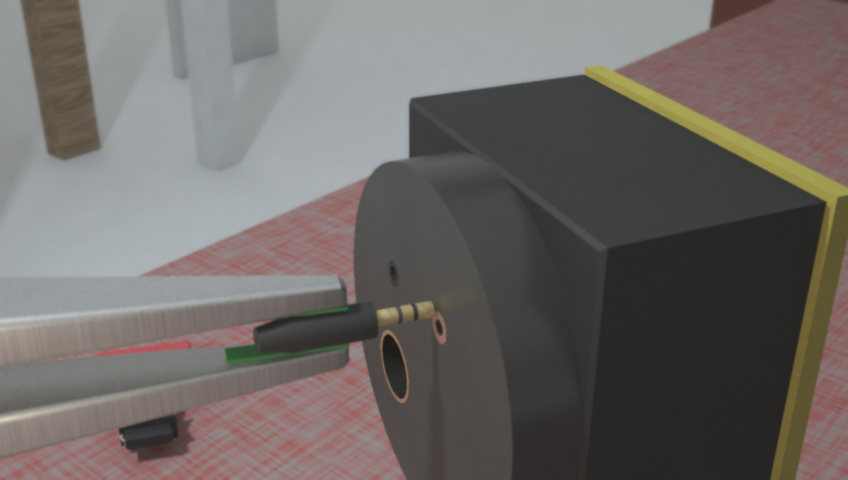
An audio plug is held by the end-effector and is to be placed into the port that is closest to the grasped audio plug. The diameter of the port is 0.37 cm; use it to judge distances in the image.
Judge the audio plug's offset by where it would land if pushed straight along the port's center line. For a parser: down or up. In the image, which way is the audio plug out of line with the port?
up
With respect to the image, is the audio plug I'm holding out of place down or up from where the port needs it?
up
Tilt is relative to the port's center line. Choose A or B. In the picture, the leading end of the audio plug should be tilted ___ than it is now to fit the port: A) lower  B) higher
B
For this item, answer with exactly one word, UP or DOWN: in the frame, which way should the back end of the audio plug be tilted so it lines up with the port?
DOWN
